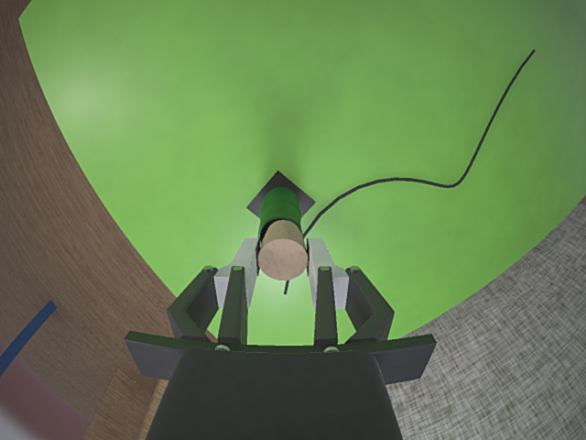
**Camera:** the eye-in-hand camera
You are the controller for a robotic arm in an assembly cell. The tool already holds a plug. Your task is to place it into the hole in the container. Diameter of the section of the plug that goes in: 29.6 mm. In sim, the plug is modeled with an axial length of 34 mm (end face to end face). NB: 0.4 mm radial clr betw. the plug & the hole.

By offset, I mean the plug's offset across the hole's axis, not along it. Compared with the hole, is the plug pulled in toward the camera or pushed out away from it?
Pulled in

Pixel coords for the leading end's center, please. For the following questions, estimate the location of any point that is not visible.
(283, 235)

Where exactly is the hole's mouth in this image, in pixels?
(280, 237)

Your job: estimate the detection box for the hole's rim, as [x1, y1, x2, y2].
[259, 218, 300, 255]

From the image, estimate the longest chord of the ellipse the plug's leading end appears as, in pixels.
34 px

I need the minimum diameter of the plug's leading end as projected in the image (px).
30 px

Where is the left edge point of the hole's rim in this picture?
(259, 237)

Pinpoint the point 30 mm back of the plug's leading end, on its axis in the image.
(283, 257)

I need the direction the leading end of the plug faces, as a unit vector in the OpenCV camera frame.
[-0.01, -0.43, 0.90]

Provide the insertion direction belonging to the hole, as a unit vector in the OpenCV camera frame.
[-0.02, -0.38, 0.92]

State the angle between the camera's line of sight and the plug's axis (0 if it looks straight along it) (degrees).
28.0 degrees

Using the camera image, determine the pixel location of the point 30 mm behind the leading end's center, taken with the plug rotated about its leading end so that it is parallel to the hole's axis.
(283, 255)

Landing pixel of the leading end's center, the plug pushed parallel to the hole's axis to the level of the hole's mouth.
(283, 234)
